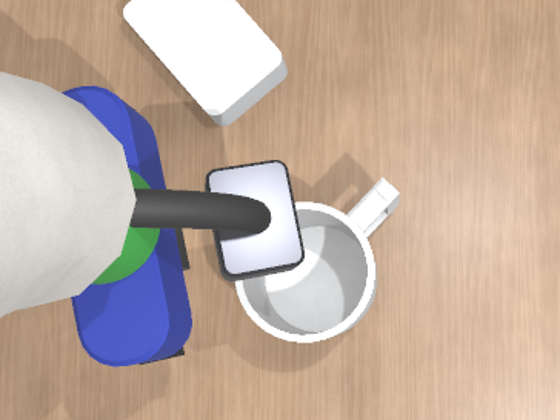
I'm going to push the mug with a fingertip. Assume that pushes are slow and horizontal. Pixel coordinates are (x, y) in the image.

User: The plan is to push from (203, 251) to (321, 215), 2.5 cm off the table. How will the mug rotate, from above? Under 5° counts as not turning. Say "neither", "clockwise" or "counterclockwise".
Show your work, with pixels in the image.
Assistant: In the image, it goes mostly right.
The center of mass is at (321, 267).
The push's line passes above the center of mass.
Pushing right, above the center of mass, turns it clockwise.
Answer: clockwise
